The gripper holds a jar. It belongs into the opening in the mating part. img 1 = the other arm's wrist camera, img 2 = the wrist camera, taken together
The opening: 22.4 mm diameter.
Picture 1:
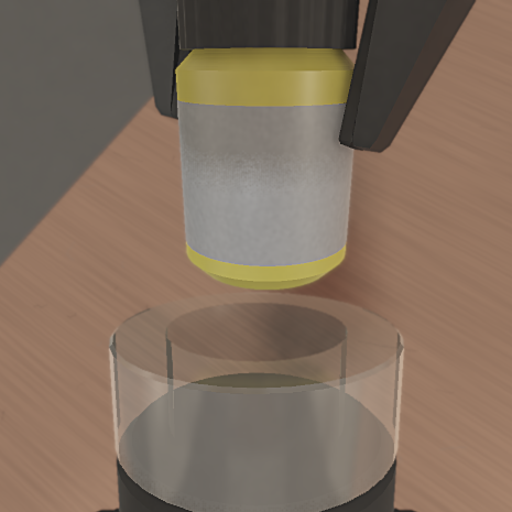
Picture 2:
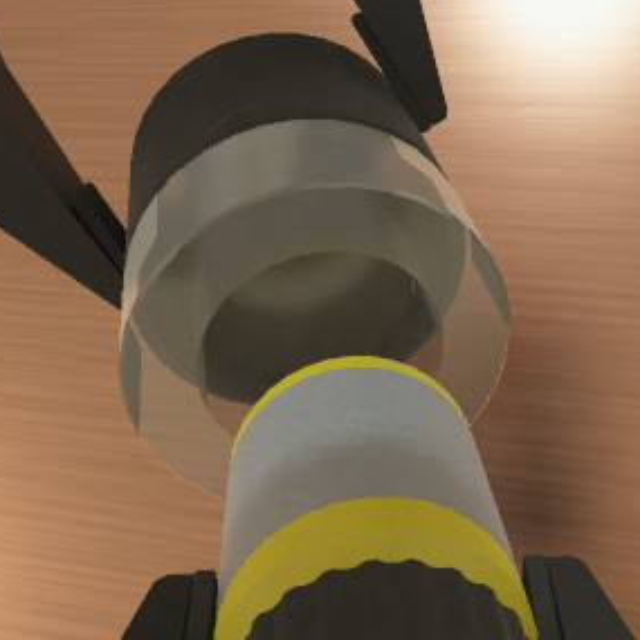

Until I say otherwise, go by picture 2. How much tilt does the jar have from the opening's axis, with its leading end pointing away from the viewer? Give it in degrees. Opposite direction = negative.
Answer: +11

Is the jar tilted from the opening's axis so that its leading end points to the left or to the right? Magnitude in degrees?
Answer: 4° right

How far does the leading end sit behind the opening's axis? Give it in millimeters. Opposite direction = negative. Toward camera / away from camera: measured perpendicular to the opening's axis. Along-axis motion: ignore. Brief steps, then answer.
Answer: Picture 2: leading end at [352, 455], opening at [323, 359]
Picture 1: leading end at [265, 262], opening at [256, 326]
Let g be the gap along the axis, d the offset away from picture 2's camera, and s the offset to the right in picture 2
s ≈ 0.4 mm
In picture 2 it looks 8.3 mm out along the axis: 0.62 g + 0.78 d = 8.3
In picture 1 it looks 8.4 mm out along the axis: 0.95 g + 0.3 d + 0.11 s = 8.4
Solving: g = 7.3 mm, d = 4.9 mm
Final answer: +4.9

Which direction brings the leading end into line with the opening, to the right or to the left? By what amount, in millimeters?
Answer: 0.4 mm left
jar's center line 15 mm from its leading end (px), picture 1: [266, 146]
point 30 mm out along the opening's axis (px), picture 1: [256, 73]
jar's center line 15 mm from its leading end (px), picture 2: [366, 577]
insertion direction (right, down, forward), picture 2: [-0.21, -0.39, 0.90]
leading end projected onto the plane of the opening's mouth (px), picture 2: [338, 398]
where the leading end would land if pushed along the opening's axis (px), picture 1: [265, 315]
